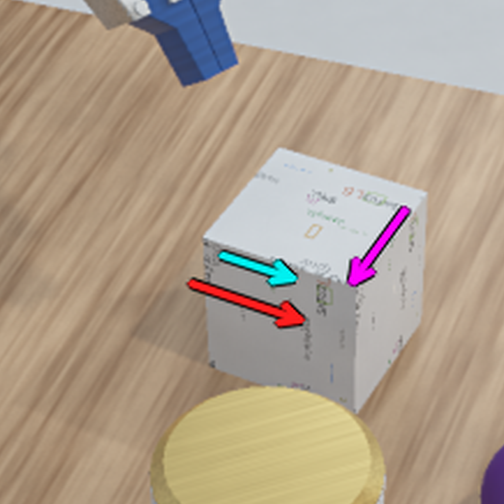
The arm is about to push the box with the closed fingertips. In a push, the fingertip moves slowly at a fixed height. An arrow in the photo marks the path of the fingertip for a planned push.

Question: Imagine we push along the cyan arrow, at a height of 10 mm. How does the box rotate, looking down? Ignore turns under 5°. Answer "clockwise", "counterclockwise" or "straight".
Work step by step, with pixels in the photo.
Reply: The push goes from (222, 255) to (292, 278).
In the photo, it goes mostly right.
The center of mass is at (316, 281). Projected to the push's height, it's at (316, 325).
The push's line passes above the center of mass.
Pushing right, above the center of mass, turns it clockwise.
Answer: clockwise
